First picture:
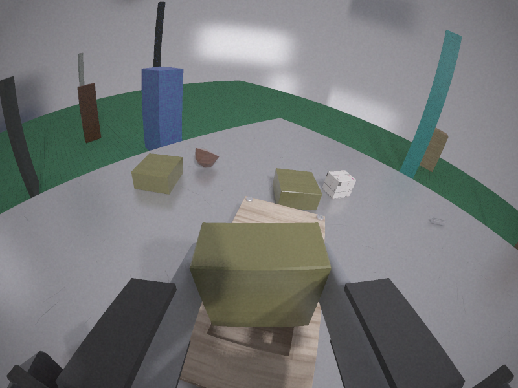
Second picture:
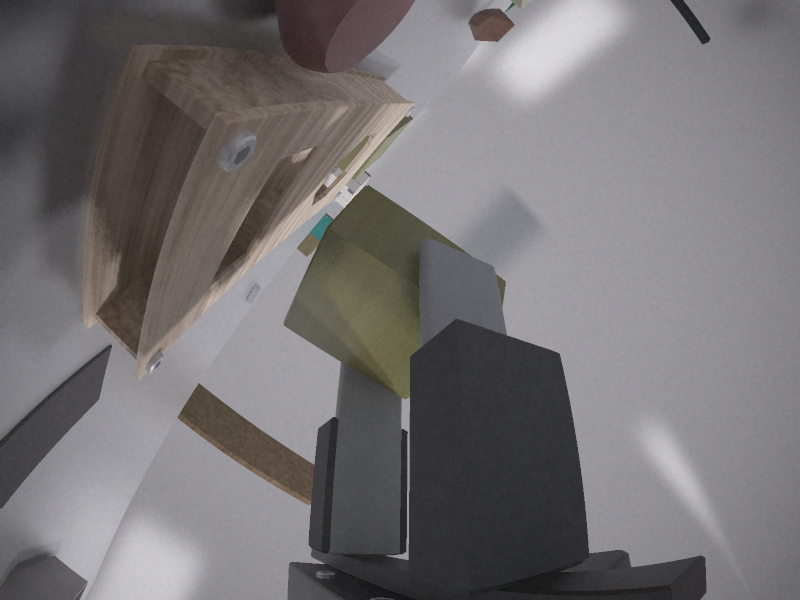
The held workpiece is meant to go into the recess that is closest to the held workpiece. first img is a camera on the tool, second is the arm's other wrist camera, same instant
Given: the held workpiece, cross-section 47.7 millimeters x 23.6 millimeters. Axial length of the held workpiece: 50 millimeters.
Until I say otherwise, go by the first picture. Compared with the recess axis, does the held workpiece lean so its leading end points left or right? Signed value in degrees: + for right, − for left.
8
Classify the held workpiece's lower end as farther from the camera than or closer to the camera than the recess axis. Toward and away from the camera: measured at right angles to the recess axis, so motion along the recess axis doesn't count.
farther
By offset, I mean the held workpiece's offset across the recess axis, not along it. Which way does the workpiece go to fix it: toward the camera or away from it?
Toward the camera, 4.5 mm.
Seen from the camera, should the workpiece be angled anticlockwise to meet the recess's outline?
No
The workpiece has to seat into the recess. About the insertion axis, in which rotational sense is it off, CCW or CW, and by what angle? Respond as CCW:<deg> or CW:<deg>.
CCW:13
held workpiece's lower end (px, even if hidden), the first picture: (260, 307)
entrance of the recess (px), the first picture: (253, 327)
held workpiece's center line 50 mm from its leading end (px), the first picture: (260, 243)
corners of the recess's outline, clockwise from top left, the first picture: (220, 299), (295, 319), (289, 356), (206, 333)
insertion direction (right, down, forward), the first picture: [-0.14, 0.80, 0.58]
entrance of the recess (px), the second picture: (260, 220)
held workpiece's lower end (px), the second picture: (318, 259)
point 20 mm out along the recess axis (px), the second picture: (312, 264)
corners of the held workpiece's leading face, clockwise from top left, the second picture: (364, 186), (314, 279), (283, 321), (327, 226)
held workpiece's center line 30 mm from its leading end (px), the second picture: (401, 313)
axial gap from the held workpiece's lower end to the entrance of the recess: 20.5 mm
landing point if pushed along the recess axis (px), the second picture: (268, 216)
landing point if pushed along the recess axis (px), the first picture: (255, 321)
